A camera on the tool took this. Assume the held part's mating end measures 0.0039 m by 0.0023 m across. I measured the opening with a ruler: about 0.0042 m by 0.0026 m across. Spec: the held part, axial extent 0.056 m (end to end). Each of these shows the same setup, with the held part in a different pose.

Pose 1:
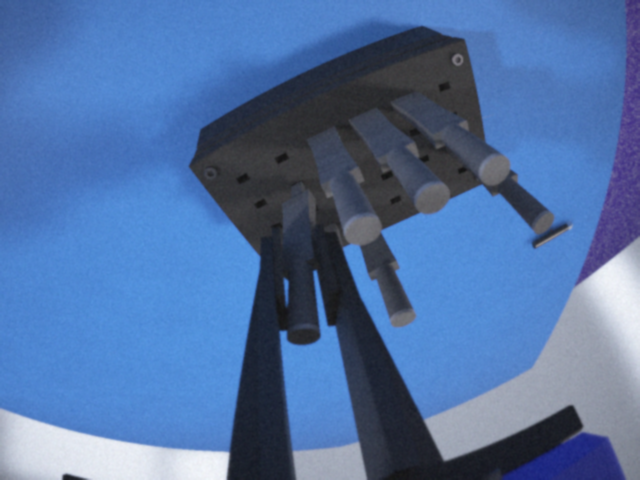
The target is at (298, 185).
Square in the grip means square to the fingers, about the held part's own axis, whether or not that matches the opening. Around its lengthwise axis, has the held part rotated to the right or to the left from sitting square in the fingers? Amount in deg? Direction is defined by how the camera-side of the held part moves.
left, 31.6°

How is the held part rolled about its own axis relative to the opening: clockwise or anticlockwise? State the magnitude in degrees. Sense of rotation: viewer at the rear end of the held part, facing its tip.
anticlockwise, 5.7°

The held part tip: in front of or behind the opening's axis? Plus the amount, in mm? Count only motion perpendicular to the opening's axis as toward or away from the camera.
behind, 0.1 mm

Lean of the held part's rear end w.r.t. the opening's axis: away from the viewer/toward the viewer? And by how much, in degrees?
away, 1.5°

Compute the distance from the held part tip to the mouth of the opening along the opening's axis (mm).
0.3 mm

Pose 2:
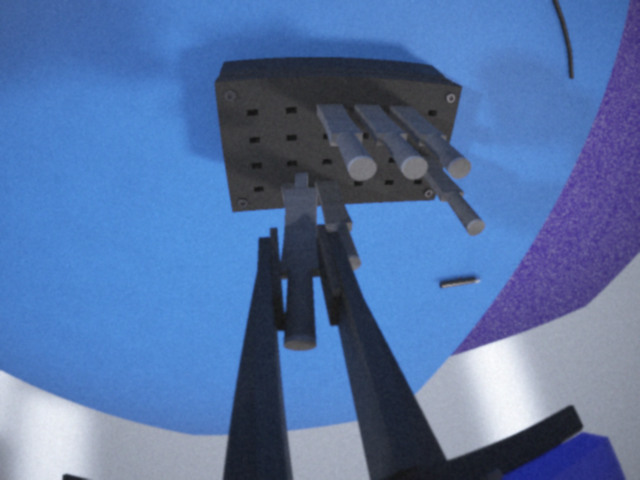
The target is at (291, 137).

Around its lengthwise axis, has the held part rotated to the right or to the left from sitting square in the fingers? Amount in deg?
left, 8.8°

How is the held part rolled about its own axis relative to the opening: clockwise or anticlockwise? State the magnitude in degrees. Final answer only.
anticlockwise, 8.3°

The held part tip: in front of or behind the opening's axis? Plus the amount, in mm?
behind, 2.8 mm

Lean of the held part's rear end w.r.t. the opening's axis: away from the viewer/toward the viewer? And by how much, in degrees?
away, 7.0°

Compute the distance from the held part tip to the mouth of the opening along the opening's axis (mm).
25.2 mm

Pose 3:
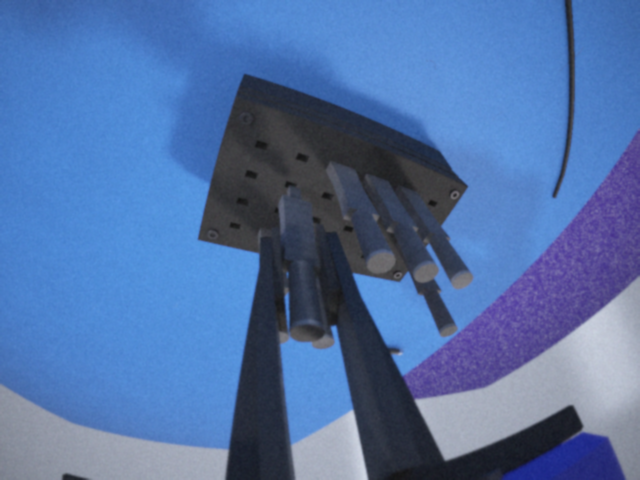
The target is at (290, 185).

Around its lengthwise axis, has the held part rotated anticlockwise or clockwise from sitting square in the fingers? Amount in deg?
clockwise, 22.4°

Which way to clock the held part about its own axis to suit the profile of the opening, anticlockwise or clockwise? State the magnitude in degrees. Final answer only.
anticlockwise, 0.5°

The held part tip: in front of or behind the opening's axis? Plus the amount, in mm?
in front, 1.5 mm

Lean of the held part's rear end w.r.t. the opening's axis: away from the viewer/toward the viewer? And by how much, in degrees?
toward, 0.7°

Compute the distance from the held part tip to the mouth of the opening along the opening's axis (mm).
5.8 mm

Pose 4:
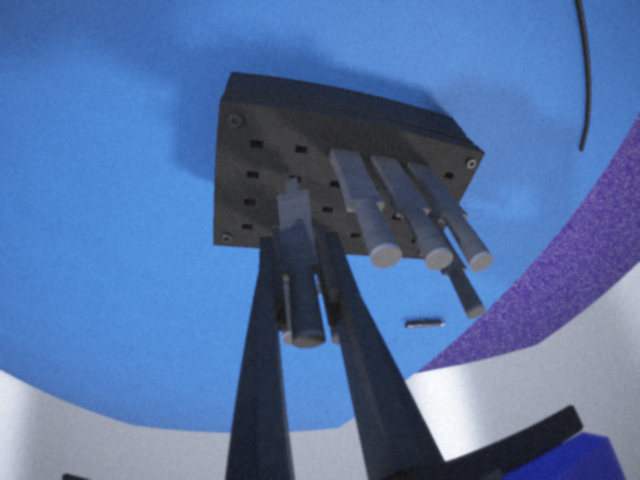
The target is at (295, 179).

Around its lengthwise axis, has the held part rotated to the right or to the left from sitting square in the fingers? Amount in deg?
left, 12.2°

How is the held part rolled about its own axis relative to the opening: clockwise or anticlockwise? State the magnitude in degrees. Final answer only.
anticlockwise, 23.3°

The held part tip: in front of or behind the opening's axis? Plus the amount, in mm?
in front, 1.7 mm

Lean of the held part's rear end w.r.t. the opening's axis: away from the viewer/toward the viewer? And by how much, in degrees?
away, 3.3°

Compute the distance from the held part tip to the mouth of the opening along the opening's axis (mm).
3.6 mm

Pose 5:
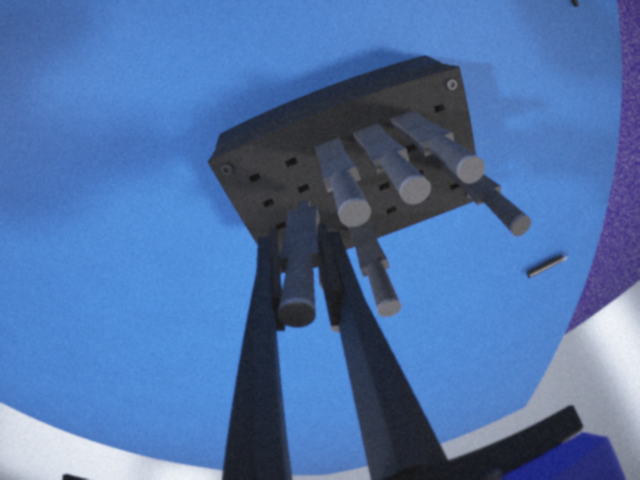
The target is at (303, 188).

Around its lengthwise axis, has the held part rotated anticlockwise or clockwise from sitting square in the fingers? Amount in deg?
anticlockwise, 10.1°

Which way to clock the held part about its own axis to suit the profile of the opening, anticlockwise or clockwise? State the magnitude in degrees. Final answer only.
anticlockwise, 11.1°

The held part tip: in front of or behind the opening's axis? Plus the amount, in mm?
behind, 1.0 mm

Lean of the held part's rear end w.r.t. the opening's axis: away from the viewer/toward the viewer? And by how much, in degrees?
toward, 7.1°

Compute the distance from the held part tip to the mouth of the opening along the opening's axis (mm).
10.4 mm

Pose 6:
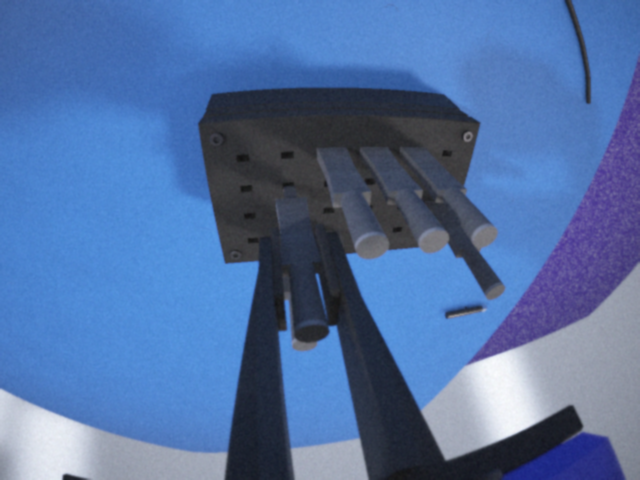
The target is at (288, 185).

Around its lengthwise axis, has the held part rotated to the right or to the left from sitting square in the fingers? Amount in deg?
0.0°

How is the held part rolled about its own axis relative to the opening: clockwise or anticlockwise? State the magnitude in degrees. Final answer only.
0.0°

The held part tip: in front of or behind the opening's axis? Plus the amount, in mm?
0.0 mm

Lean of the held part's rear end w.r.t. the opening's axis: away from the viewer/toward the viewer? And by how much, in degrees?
0.0°

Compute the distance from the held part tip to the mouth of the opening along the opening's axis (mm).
2.5 mm

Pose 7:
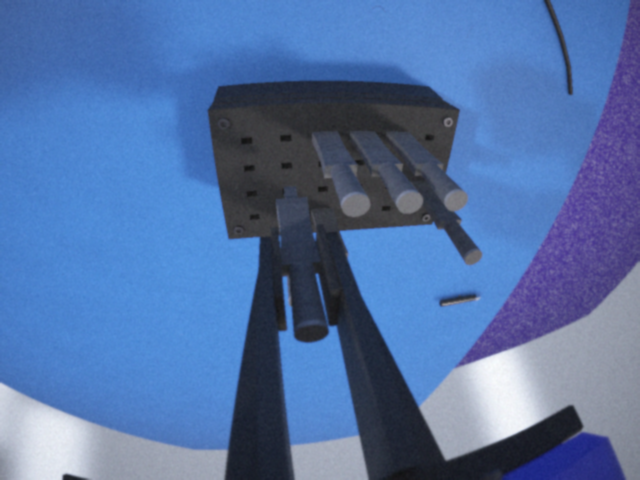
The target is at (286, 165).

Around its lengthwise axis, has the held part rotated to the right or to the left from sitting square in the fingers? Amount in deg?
0.0°

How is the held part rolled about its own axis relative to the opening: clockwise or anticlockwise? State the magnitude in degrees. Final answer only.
0.0°

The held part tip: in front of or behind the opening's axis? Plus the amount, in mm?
0.0 mm

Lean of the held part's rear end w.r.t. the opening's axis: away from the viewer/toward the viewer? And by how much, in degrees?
0.0°

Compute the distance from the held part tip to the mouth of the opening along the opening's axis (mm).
18.2 mm

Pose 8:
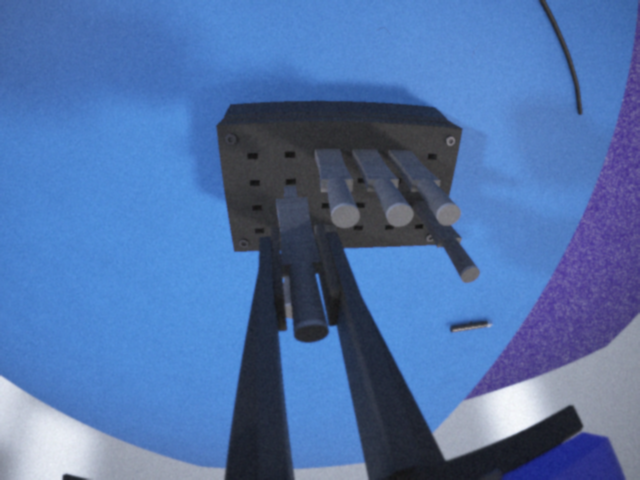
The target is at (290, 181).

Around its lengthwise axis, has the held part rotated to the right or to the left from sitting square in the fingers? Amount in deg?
0.0°

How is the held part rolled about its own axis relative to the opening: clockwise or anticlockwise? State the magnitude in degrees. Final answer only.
0.0°

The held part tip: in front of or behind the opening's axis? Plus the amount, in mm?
in front, 5.8 mm

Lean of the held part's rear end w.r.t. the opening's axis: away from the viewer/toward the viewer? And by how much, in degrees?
away, 4.4°

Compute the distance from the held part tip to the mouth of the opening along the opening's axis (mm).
19.3 mm
